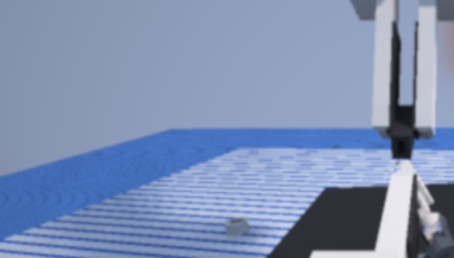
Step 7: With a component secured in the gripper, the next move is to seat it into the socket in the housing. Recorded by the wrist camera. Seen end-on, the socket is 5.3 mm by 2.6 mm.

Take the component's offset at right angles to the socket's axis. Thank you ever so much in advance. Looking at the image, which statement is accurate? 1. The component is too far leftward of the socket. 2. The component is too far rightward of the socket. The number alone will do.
2
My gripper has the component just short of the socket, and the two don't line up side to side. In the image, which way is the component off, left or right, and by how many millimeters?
Right, 1 mm
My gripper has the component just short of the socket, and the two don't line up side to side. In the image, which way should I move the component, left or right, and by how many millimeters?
Left, 1 mm
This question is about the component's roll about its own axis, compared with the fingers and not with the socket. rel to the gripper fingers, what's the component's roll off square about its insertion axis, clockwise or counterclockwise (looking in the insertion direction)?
counterclockwise
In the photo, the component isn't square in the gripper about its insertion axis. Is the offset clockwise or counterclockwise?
Counterclockwise
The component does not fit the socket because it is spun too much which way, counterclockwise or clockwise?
counterclockwise
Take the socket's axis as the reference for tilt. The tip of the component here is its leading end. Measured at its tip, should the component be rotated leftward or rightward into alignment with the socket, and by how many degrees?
Rightward, 20°
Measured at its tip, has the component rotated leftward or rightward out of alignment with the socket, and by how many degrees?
Leftward, 20°
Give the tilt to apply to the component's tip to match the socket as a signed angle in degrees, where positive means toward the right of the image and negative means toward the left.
+20°
